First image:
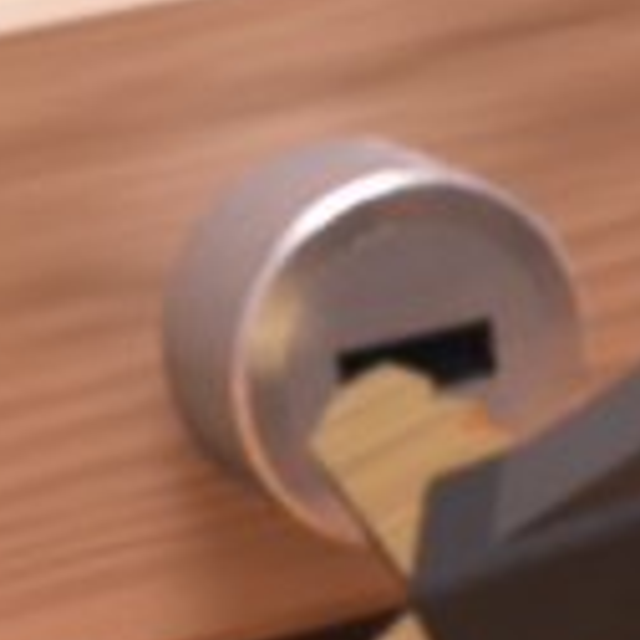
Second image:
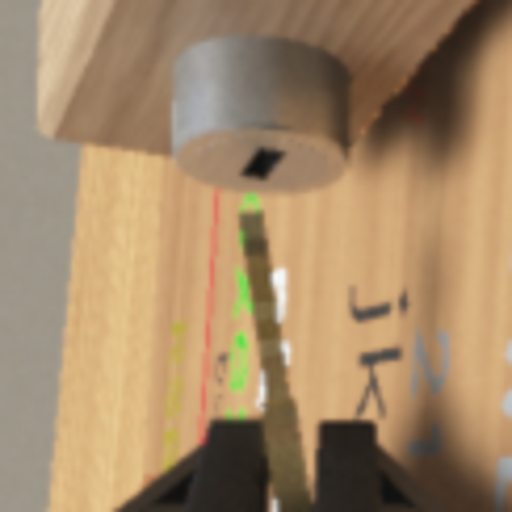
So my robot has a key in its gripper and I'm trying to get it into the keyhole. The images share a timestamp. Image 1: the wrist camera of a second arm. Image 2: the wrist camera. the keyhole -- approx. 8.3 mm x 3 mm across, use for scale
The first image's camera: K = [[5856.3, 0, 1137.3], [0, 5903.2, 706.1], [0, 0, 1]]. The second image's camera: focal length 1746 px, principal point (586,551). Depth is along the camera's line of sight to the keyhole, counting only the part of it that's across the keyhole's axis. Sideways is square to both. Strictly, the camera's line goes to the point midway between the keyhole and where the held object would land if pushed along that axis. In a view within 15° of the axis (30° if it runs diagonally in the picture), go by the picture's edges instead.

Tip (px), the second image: (250,214)
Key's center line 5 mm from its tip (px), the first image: (407,442)
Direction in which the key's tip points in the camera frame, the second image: [-0.15, -0.99, 0.00]
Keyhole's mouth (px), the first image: (417,364)
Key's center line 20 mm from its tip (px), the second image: (278,398)
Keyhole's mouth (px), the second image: (262,163)
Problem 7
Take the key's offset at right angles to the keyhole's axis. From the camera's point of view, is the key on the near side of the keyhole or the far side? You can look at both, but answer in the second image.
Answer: The far side.
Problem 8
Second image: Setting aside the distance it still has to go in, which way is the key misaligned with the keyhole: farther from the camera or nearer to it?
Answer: Farther
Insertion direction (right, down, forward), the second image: [-0.02, -0.98, 0.18]
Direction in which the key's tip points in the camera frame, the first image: [-0.42, -0.45, 0.79]
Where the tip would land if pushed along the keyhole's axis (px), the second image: (251,177)
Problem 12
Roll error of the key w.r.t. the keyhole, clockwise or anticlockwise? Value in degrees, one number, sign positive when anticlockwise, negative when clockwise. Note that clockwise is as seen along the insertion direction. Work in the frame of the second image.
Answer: 18
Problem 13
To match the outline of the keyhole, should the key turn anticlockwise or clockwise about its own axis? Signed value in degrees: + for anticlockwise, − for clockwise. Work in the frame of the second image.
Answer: -18
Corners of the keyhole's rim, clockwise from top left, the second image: (259,146), (287,151), (265,180), (237,175)
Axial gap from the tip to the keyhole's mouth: 4.2 mm
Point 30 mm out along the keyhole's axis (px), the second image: (259,439)
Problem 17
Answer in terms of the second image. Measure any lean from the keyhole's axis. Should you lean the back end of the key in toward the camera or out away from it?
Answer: toward
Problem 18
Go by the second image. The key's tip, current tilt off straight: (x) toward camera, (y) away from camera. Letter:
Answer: x
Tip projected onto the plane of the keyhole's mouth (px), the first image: (339,380)
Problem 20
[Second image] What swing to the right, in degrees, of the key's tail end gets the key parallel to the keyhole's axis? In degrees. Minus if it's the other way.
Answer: -9
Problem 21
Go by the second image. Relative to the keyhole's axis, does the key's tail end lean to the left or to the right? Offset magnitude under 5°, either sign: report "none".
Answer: Right
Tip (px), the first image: (373,399)
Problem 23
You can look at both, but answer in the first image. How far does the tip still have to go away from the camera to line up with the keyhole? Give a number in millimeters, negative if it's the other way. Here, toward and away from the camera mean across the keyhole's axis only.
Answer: 3.3
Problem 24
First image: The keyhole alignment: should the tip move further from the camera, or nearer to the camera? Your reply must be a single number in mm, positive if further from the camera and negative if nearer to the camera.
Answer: 3.3
